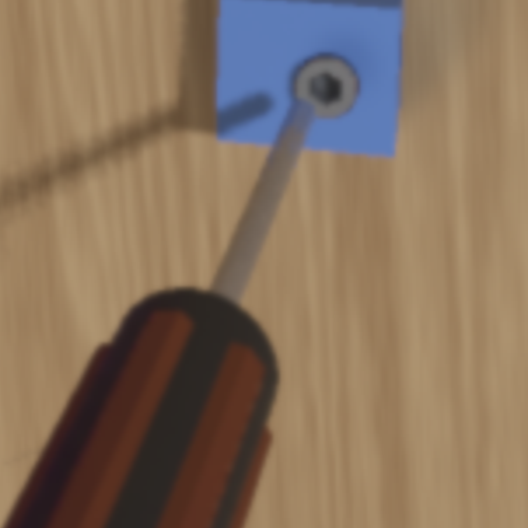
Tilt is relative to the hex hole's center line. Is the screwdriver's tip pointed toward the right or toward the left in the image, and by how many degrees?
Toward the right, 3°
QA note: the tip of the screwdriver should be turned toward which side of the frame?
Left
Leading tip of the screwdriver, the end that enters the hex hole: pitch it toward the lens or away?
Away
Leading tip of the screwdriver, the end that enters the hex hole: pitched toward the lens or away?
Toward the lens
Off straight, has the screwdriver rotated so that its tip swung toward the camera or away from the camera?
Toward the camera
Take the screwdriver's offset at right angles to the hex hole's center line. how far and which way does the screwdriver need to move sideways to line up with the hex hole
2 mm right
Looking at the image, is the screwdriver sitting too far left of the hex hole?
Yes
